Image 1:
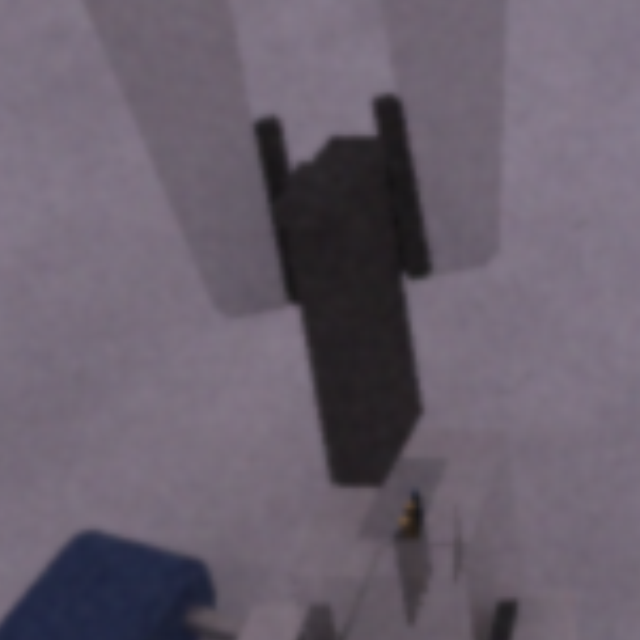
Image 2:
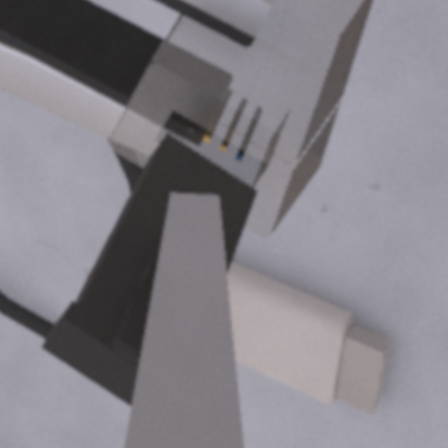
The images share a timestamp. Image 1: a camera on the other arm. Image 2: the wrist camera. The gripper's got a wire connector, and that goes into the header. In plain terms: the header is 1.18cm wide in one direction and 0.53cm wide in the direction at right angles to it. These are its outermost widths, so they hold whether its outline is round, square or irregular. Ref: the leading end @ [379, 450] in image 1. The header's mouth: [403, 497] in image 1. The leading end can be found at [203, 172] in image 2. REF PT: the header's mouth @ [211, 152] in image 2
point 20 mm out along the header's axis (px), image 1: [368, 289]
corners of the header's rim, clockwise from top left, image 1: [391, 457], [449, 457], [417, 541], [355, 541]
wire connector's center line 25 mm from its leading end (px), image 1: [335, 180]
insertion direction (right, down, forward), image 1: [0.10, 0.93, 0.35]
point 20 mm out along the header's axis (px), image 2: [149, 288]
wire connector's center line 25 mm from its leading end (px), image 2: [118, 364]
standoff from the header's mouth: 5 mm
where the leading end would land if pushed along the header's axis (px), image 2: [216, 144]
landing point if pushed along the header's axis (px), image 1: [387, 497]
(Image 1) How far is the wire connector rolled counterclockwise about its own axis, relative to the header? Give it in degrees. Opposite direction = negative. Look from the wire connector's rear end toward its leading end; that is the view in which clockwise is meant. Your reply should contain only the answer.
-4
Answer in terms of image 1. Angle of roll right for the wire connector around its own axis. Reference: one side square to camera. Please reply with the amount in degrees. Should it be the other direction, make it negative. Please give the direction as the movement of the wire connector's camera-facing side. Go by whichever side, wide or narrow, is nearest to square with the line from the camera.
-24
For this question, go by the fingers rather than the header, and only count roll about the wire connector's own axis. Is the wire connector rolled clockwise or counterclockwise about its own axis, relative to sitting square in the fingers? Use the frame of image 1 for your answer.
clockwise
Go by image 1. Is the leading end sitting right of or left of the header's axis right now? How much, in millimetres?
left, 1 mm
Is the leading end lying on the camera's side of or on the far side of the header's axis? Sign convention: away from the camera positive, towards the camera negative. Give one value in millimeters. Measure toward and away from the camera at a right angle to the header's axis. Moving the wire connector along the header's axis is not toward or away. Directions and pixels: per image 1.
1
